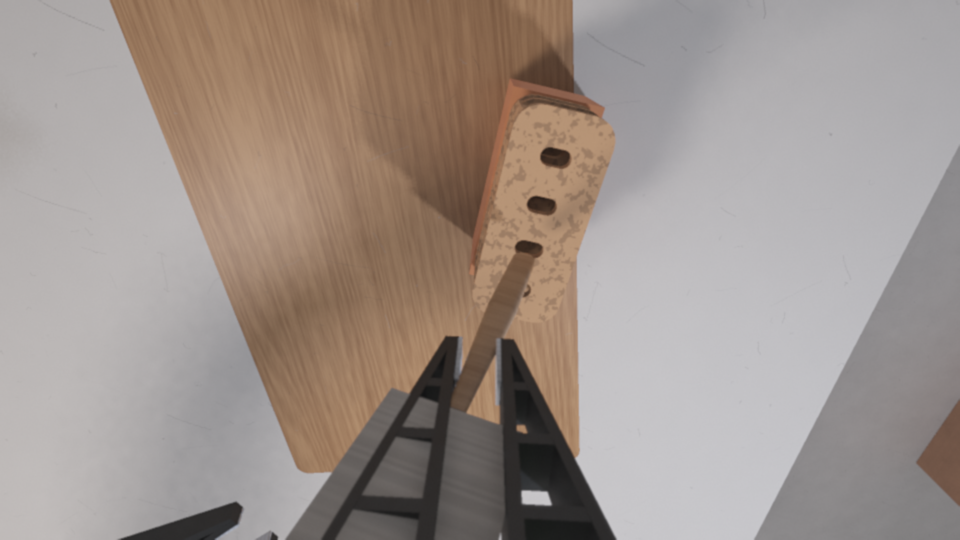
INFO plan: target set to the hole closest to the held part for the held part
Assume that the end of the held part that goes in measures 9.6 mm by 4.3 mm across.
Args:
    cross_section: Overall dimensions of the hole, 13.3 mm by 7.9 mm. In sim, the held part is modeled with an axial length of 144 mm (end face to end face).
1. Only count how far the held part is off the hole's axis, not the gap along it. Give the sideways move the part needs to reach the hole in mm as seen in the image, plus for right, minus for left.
+2.0 mm
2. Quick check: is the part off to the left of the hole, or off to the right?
It's off to the left.
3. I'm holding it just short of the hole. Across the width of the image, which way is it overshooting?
To the left.
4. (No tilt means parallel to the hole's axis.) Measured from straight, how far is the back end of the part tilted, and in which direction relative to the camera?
7°, toward the camera
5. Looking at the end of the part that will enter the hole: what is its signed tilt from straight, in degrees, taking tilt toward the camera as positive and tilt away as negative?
-7°
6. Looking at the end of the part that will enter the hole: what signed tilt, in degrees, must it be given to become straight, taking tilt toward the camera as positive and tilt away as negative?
7°
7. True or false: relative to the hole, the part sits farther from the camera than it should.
False
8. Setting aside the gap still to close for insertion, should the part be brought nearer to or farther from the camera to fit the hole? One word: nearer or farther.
farther
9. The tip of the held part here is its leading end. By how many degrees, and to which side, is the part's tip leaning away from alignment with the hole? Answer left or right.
11 degrees, right
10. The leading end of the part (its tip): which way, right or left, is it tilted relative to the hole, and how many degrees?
Right, 11°
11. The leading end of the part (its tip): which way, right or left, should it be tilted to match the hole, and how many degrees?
Left, 11°
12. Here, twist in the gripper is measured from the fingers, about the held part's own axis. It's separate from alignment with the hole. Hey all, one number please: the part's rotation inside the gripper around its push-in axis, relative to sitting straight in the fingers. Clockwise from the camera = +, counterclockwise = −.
10°
